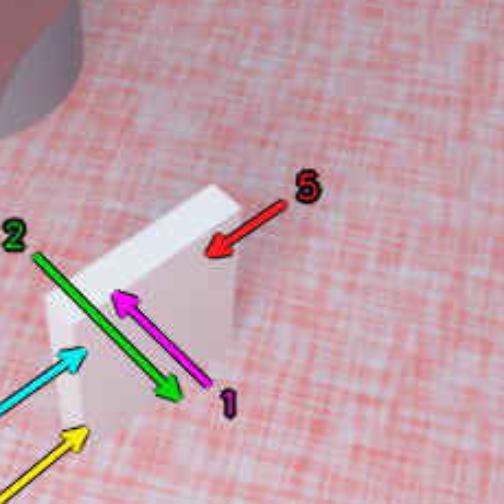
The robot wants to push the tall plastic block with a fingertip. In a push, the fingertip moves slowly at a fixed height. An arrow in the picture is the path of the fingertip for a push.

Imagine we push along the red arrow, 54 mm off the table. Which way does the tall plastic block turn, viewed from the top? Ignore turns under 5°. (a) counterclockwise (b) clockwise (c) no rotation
c
